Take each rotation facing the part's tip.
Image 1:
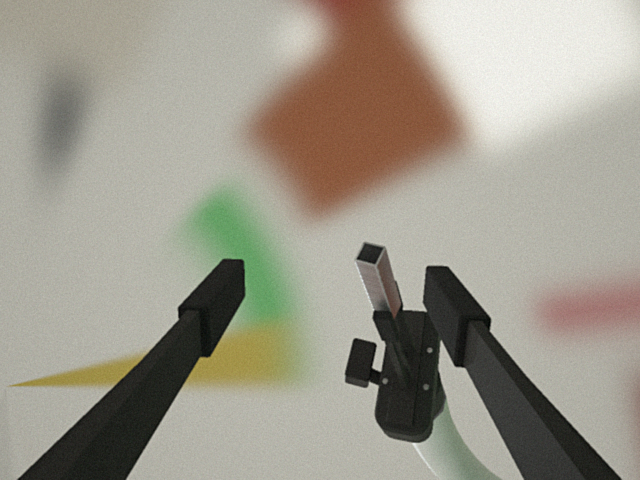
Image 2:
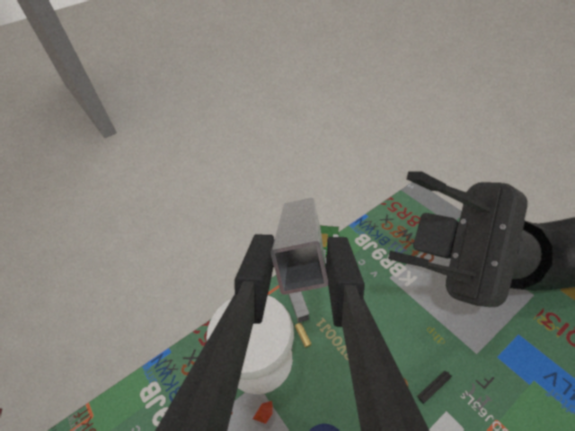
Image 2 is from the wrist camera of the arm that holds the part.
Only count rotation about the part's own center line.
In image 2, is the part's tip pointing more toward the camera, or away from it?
Away

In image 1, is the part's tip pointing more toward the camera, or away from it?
Toward

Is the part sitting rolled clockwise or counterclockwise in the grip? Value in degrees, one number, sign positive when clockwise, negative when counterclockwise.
14.0
